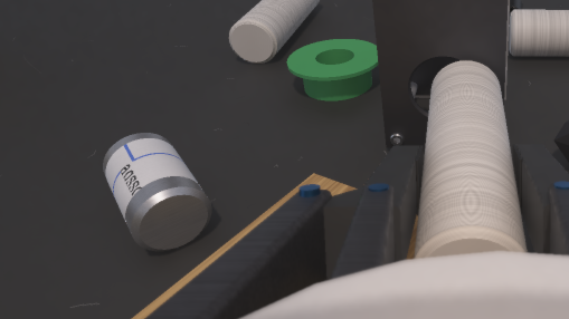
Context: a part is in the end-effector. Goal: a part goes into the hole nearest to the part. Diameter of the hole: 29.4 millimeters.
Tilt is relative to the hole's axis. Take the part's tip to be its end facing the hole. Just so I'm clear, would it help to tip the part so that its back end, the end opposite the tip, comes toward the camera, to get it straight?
No
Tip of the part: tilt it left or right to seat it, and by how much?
Right by 3°
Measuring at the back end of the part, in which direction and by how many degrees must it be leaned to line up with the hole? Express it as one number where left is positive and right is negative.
+3°
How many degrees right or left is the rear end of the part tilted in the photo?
3° right.
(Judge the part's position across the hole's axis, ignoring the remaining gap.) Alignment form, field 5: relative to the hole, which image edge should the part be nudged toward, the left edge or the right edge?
Left edge
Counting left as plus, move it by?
9 mm
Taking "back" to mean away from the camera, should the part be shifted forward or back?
back
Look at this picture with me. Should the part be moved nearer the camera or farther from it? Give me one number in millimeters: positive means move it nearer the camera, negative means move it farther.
-2 mm
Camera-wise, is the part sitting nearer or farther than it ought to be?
nearer
